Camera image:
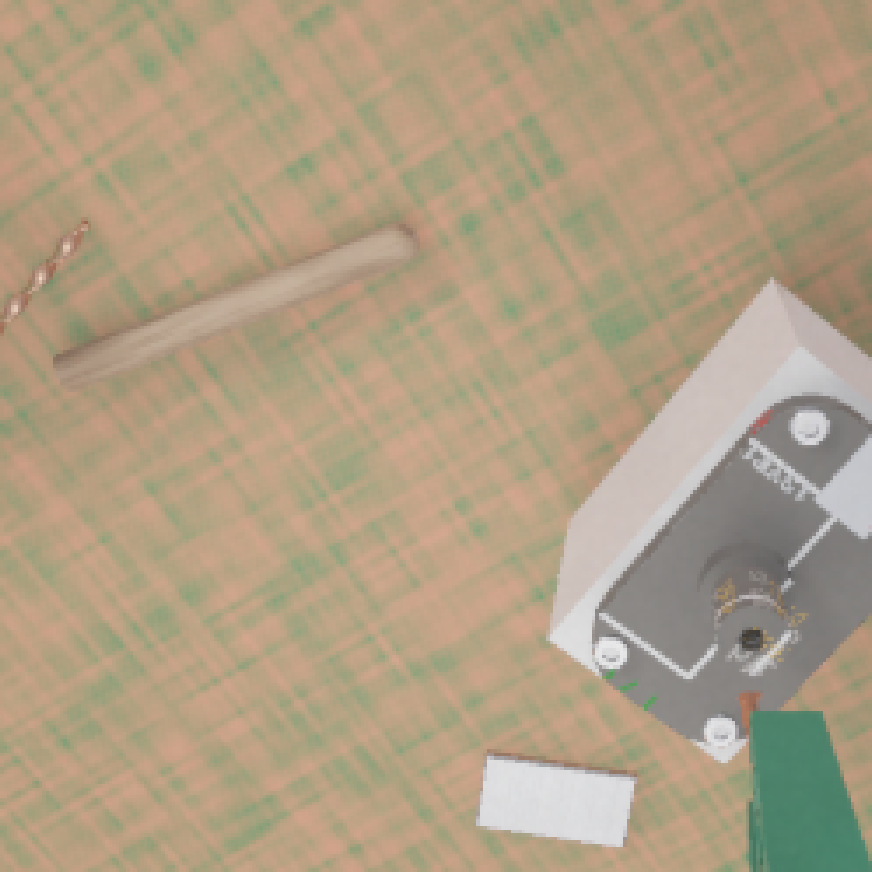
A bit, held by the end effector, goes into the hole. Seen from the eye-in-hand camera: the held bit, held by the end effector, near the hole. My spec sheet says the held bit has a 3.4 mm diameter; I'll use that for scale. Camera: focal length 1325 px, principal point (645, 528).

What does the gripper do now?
Swing the bit's tail end 2.2 degrees to the left and 10.5 degrees further from the camera, pivoting on its leading end. Move the bit 1 mm to the right and 1 mm nearer to the camera. Then push it straight in.
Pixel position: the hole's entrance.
(753, 640)
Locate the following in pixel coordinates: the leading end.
(750, 696)
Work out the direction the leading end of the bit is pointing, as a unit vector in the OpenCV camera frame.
[0.00, -0.18, 0.98]
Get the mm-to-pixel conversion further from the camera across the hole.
6.1
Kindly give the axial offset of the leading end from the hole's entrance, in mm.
14
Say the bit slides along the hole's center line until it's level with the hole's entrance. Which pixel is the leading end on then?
(744, 649)
